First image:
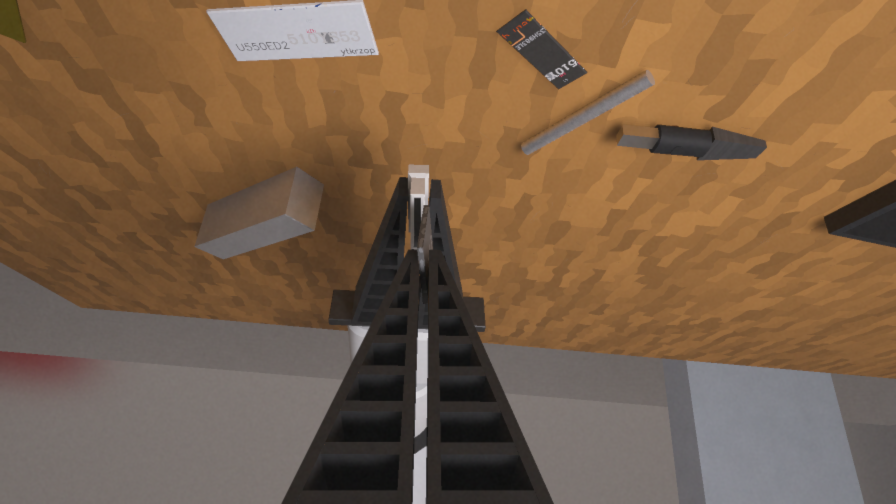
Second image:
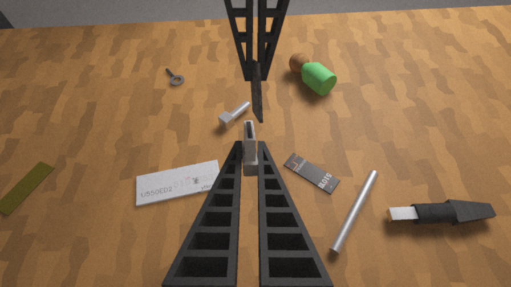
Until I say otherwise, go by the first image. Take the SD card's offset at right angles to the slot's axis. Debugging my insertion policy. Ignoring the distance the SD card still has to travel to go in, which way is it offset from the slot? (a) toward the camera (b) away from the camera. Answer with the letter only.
a

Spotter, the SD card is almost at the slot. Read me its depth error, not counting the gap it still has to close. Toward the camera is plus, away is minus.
+1.3 mm

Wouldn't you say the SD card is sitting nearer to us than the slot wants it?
Yes

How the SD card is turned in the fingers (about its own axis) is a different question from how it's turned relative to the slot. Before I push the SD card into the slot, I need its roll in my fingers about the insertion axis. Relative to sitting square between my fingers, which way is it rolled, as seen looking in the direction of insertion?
Counterclockwise

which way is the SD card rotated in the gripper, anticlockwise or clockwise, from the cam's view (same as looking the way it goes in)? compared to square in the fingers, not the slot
anticlockwise

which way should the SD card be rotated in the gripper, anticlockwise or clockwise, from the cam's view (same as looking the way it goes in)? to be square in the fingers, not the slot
clockwise

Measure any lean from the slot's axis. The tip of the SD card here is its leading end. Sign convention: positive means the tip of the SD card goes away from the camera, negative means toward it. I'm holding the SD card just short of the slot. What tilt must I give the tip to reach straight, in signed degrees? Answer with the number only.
-4

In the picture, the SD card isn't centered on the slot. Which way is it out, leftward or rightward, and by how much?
Rightward, 4.8 mm

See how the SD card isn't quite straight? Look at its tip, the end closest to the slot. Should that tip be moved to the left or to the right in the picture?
Left

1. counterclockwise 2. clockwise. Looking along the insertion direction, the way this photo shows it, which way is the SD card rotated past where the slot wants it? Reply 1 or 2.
1

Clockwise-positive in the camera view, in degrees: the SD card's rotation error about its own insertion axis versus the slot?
-6°

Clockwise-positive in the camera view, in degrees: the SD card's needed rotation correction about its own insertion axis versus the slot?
6°
